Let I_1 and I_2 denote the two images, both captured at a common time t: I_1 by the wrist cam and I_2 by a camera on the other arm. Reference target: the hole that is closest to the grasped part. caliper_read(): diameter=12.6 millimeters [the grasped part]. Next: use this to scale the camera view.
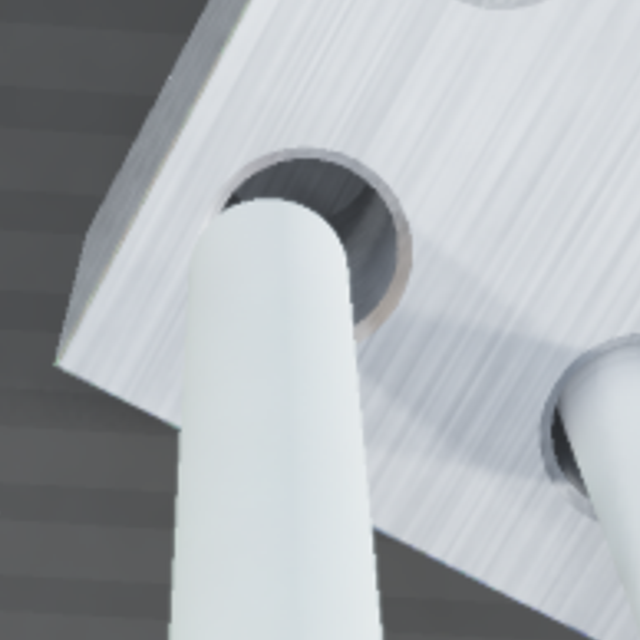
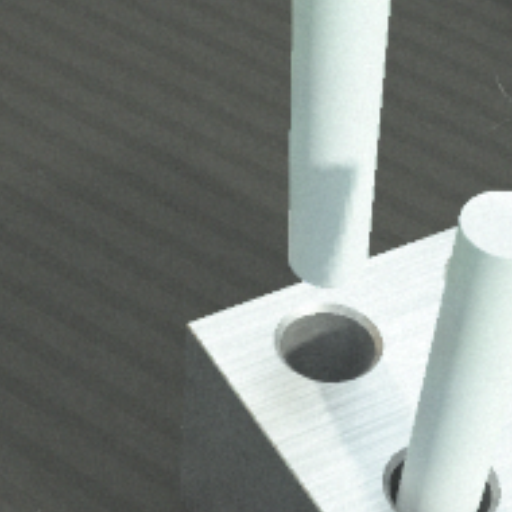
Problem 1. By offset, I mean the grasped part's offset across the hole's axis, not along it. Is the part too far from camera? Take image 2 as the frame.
Yes

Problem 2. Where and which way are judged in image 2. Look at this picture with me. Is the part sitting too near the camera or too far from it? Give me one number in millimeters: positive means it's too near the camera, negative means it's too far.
-3.6 mm

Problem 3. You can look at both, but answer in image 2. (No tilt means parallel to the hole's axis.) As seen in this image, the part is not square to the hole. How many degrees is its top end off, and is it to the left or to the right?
3 degrees, to the left

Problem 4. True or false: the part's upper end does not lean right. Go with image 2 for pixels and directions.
true

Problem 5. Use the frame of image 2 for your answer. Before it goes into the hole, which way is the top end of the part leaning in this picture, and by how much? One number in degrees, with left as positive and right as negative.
3°

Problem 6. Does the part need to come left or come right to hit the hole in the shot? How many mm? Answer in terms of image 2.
Right, 2.0 mm

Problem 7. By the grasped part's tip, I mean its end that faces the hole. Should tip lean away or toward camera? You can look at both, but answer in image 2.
toward
